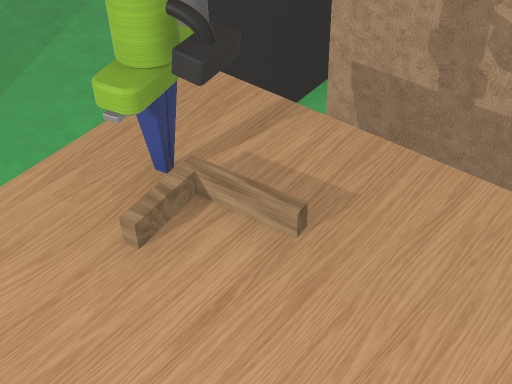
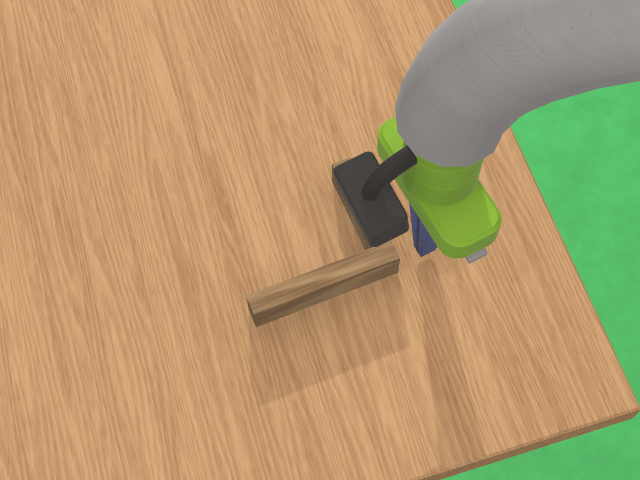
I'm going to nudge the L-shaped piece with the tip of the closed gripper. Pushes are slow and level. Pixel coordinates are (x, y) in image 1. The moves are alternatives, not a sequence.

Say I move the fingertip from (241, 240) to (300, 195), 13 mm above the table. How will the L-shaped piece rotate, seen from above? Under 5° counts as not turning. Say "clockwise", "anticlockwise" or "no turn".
anticlockwise

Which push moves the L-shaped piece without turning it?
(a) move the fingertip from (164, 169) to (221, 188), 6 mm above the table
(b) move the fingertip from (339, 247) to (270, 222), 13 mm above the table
(b)

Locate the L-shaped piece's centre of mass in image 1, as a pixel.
(209, 199)
